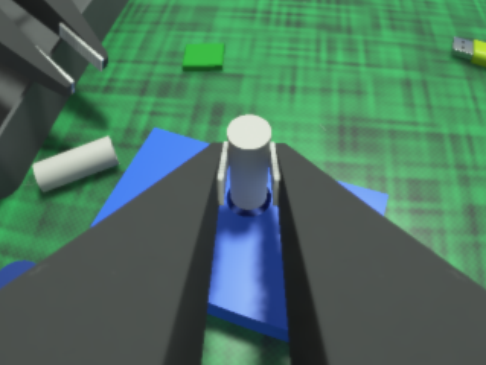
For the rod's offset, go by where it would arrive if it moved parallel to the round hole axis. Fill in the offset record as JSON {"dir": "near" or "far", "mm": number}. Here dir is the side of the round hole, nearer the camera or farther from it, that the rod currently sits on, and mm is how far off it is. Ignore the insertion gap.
{"dir": "far", "mm": 1.2}

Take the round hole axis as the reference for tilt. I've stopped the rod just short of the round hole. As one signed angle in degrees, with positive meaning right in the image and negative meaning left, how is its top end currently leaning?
2°
